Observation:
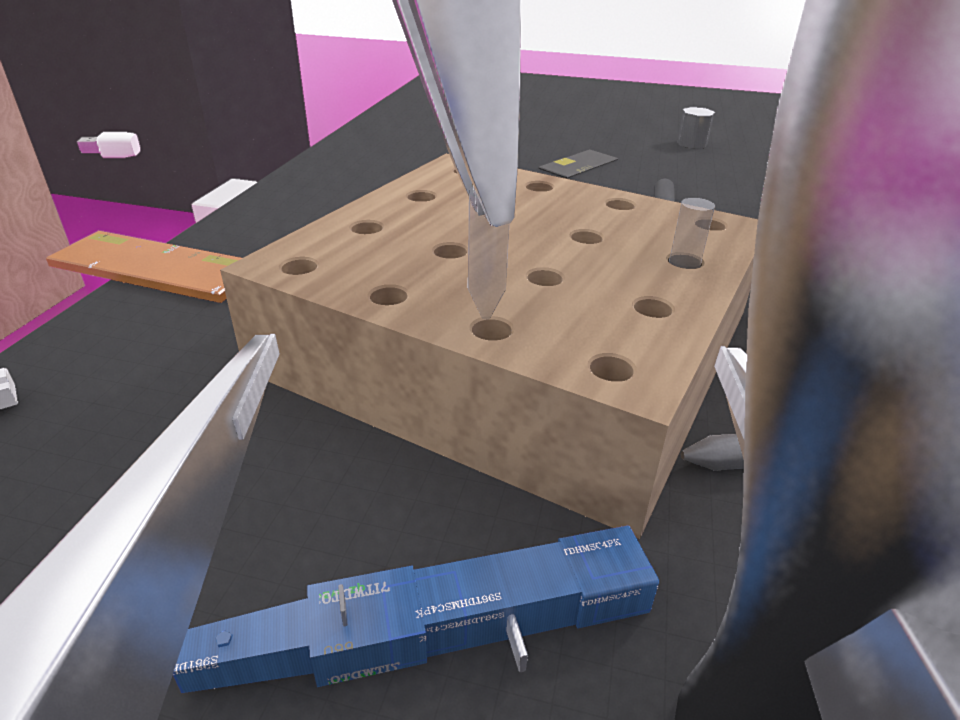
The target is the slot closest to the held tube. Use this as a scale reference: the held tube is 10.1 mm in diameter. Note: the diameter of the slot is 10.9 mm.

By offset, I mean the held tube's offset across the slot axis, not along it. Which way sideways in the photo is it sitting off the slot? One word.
left
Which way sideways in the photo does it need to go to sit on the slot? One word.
right
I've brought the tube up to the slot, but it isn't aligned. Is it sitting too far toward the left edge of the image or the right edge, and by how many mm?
The left edge, 2 mm
